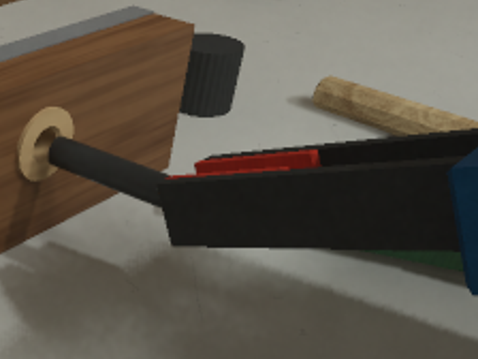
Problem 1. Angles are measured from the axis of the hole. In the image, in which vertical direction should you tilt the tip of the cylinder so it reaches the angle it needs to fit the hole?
Up

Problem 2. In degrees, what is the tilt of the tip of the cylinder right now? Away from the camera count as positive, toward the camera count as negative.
-6°

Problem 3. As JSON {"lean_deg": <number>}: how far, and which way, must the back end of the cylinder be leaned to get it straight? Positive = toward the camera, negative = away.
{"lean_deg": 6}

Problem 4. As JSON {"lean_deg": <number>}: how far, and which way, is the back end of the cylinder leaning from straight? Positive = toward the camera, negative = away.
{"lean_deg": -6}
